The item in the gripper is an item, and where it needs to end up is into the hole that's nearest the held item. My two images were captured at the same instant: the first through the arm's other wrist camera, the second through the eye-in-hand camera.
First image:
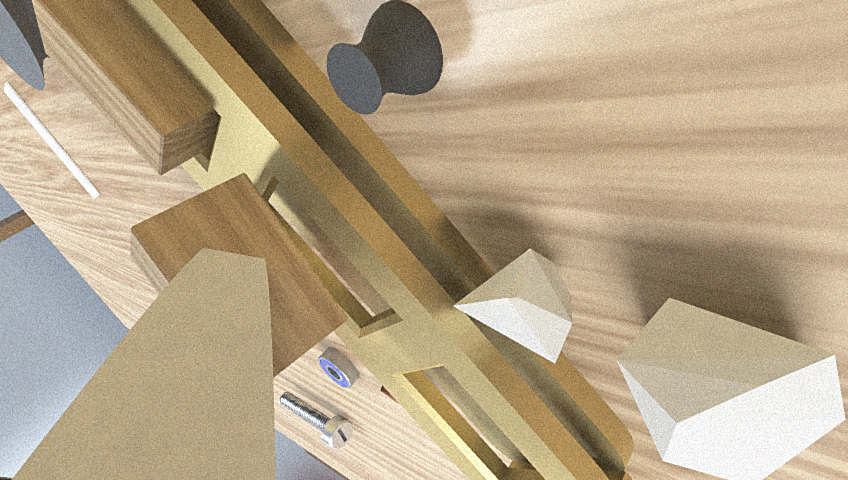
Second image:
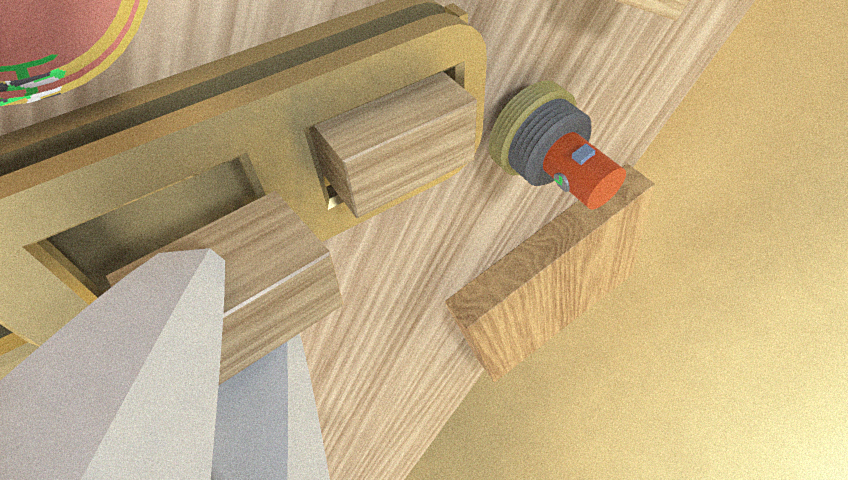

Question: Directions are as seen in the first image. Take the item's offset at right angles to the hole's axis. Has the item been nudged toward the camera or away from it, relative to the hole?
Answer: Toward it
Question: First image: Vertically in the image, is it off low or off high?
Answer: High
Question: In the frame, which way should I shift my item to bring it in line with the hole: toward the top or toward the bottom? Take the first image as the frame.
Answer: bottom
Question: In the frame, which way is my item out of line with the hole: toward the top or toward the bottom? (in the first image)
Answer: top
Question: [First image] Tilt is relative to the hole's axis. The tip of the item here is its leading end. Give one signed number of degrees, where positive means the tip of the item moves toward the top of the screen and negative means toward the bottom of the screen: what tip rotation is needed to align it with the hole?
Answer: 6
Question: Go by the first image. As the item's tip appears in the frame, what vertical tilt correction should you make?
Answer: Tip tilted up
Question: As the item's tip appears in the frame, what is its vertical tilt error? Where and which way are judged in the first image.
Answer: Tip tilted down
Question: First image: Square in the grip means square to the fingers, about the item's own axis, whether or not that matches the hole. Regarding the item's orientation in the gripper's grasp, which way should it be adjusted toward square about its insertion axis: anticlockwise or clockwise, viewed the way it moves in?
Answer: Anticlockwise
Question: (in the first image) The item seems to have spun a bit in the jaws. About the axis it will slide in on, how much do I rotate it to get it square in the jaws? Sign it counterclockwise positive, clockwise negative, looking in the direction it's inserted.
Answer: 16°
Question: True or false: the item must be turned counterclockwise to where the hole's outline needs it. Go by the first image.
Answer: True
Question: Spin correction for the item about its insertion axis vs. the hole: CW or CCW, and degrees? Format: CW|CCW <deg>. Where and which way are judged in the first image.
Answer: CCW 3
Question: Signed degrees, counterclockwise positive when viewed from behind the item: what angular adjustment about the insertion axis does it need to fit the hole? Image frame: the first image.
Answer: +3
